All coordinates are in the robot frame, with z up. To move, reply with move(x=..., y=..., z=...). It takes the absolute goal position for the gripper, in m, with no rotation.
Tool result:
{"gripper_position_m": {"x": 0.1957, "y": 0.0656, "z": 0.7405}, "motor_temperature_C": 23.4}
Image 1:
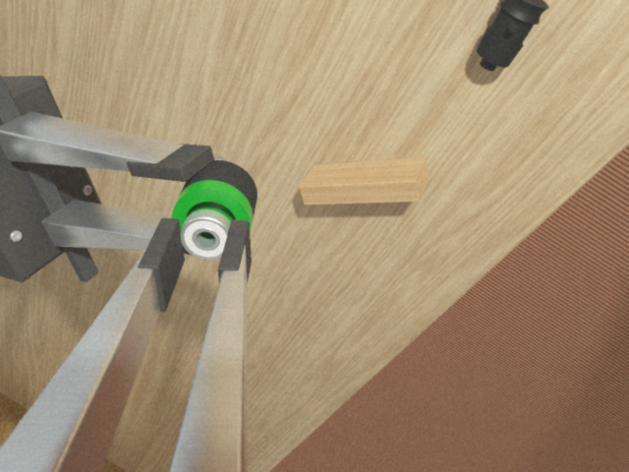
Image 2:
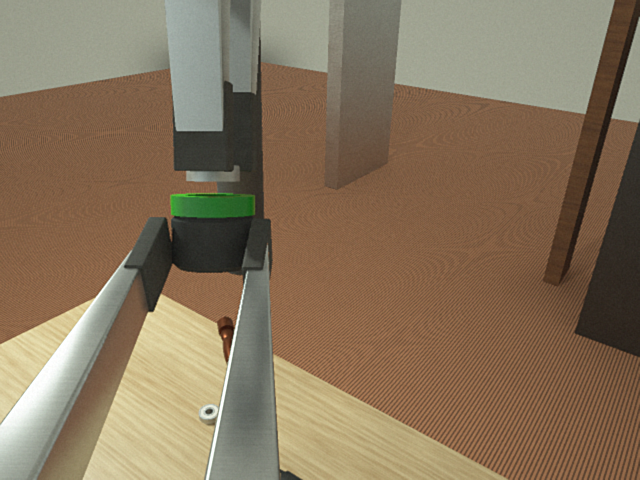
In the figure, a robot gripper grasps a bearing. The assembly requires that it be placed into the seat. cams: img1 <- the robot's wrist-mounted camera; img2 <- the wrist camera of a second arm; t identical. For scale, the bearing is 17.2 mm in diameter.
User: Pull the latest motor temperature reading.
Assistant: 23.4 C

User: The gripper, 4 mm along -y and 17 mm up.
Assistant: move(x=0.1957, y=0.0616, z=0.7575)
